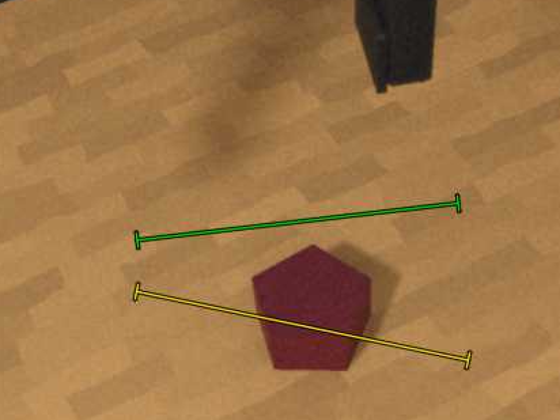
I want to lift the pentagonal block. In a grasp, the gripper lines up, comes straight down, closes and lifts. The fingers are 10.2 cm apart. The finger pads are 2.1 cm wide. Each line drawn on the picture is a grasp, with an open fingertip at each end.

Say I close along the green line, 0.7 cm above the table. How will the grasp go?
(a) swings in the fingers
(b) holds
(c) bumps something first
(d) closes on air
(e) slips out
d
